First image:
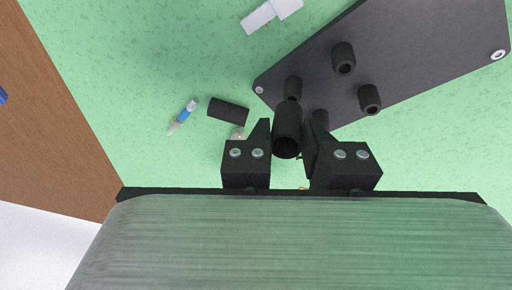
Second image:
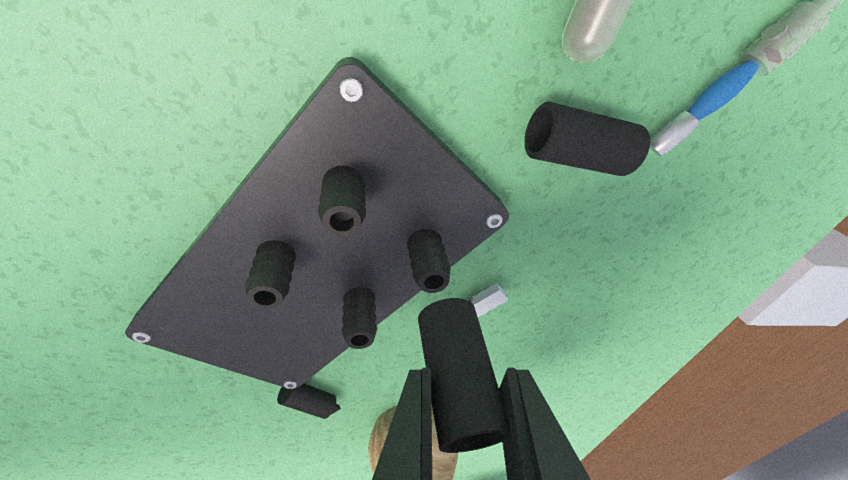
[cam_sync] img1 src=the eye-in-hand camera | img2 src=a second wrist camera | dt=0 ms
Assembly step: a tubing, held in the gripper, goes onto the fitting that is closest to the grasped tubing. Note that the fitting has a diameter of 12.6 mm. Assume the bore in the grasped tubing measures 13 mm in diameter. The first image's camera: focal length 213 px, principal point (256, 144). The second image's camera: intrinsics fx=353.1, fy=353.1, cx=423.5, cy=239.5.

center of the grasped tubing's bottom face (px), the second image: (446, 314)
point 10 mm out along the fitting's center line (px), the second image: (440, 306)
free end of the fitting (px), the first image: (291, 100)
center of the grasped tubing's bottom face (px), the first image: (288, 112)
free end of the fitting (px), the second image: (434, 282)
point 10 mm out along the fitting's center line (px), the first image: (291, 110)
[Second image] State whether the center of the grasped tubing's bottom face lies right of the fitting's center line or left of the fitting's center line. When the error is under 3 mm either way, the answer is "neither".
neither
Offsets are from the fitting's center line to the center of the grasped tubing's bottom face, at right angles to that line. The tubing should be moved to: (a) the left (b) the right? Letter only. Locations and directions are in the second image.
a
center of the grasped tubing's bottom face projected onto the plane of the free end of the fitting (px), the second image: (438, 282)
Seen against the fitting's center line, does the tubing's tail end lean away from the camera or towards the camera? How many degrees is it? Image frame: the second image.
away, 9°
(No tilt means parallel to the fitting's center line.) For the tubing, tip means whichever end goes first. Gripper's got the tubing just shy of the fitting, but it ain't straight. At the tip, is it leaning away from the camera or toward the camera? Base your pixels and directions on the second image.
Toward
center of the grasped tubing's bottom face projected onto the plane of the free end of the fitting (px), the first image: (289, 99)
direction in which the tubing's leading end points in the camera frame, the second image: [-0.16, -0.73, 0.67]
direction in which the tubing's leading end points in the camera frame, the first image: [0.17, -0.64, 0.75]
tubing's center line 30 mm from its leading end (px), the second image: (472, 428)
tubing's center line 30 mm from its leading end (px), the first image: (285, 143)
